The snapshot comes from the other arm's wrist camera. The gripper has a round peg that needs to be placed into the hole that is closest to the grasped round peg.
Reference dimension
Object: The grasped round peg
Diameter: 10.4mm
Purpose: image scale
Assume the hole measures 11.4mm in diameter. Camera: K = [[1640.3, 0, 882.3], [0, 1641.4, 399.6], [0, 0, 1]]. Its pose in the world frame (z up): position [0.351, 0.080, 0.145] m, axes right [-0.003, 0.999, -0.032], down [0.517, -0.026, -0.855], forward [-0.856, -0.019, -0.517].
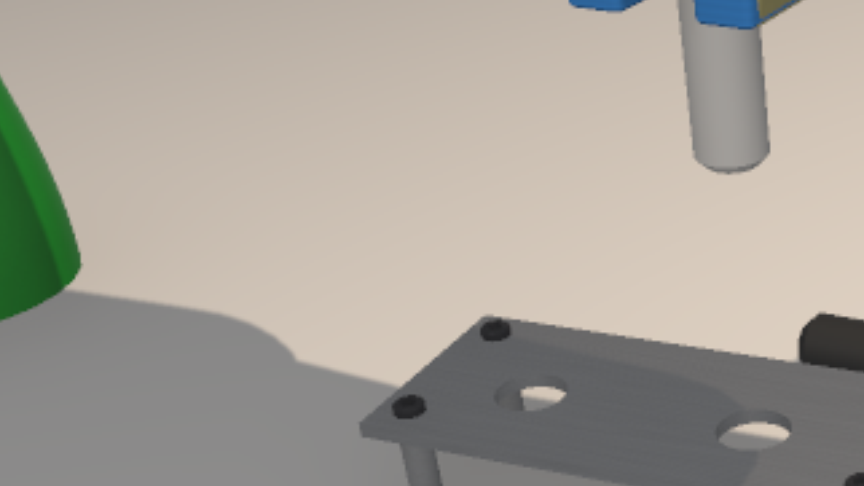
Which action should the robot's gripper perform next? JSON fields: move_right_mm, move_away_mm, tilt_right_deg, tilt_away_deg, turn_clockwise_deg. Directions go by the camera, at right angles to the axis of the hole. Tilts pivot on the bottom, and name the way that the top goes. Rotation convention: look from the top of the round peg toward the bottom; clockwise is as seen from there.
{"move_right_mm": -0.3, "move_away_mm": -0.1, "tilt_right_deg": 0, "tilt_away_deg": 0, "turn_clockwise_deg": 0}
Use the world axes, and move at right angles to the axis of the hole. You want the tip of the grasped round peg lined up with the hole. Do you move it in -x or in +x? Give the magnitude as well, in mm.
0.1 mm +x
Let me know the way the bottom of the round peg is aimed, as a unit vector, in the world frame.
[0.00, 0.01, -1.00]
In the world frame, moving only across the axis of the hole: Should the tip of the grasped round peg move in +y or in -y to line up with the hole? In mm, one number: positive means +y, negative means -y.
-0.3
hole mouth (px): x=753, y=429
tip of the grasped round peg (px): x=732, y=163
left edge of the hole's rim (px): x=715, y=432
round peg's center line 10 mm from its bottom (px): x=726, y=93
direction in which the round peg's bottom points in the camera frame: [0.04, 0.86, 0.51]
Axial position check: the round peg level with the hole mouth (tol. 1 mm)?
no
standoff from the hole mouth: 42.7 mm
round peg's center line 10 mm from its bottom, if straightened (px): x=726, y=93
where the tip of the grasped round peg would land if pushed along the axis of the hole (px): x=755, y=428
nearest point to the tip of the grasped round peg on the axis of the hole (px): x=730, y=163
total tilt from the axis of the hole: 0°
